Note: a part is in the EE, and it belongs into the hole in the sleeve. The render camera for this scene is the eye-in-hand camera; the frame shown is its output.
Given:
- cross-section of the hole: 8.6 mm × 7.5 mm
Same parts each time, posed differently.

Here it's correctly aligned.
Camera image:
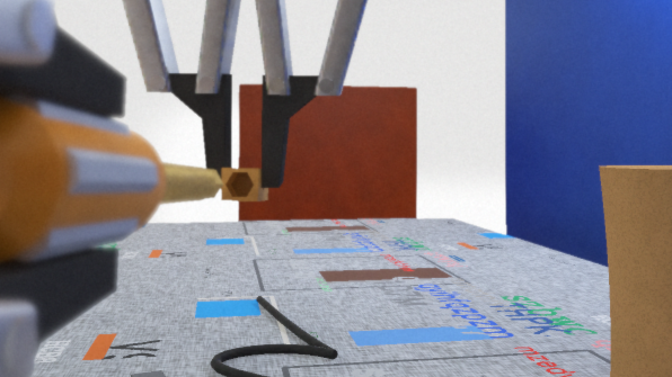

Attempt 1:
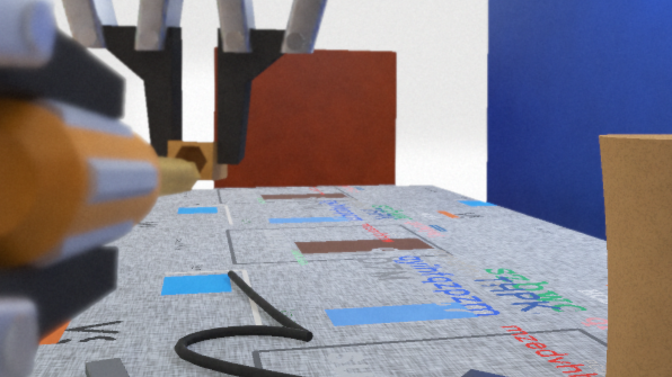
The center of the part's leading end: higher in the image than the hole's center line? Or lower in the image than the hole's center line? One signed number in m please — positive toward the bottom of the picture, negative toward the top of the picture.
0.0034
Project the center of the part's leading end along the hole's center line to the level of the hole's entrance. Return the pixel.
[191, 174]

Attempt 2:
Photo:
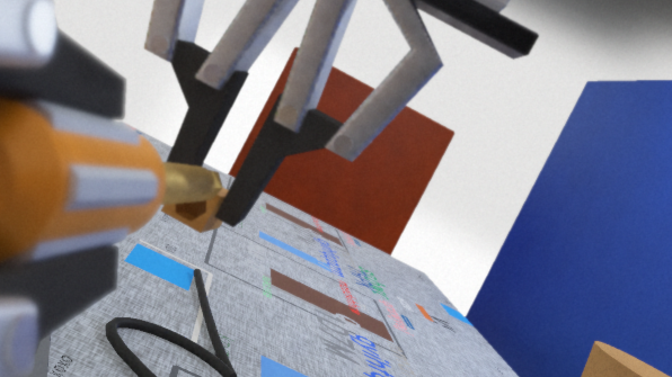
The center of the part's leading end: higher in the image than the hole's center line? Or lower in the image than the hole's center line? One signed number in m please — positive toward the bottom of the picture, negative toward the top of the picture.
-0.0047
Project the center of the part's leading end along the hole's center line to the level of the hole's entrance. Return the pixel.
[210, 184]

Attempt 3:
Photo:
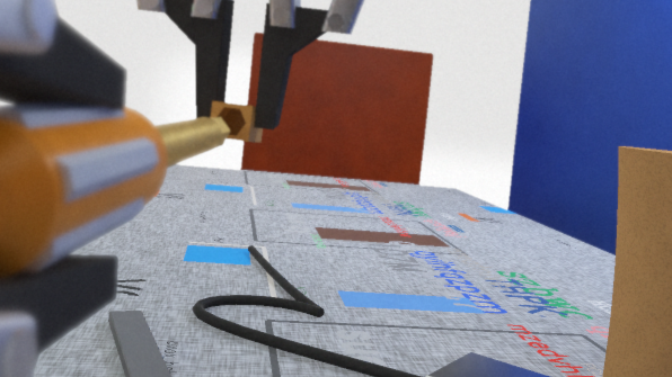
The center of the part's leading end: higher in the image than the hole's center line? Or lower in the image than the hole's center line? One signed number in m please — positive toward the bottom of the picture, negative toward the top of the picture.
0.0035
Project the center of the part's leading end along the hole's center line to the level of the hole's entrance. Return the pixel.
[234, 134]

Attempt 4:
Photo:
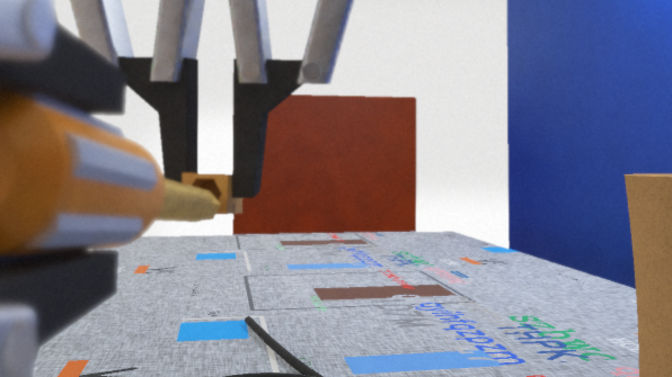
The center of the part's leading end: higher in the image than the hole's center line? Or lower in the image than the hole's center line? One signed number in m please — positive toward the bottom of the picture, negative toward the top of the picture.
0.0031
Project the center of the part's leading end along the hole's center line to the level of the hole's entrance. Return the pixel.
[208, 206]

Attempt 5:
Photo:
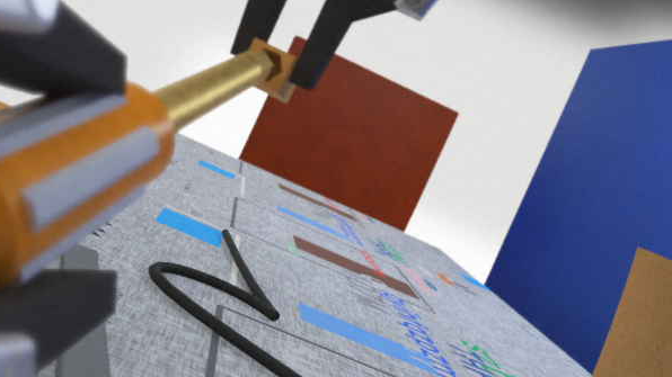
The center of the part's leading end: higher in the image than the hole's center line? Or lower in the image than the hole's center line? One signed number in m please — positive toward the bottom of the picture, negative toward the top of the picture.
0.0016
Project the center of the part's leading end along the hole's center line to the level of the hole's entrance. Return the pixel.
[263, 71]

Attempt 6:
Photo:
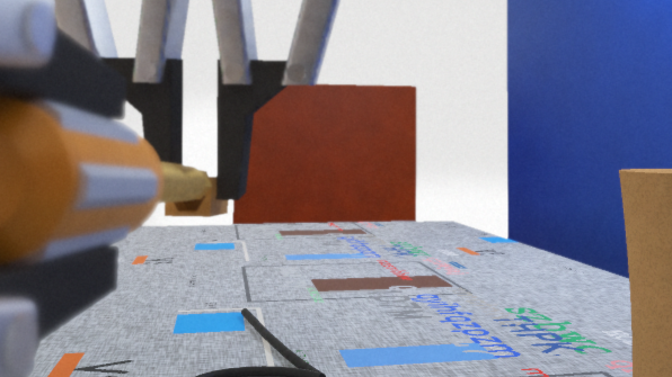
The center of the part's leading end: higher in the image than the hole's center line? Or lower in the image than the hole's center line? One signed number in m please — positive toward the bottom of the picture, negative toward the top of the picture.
-0.0032
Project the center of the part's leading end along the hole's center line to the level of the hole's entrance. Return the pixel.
[199, 183]
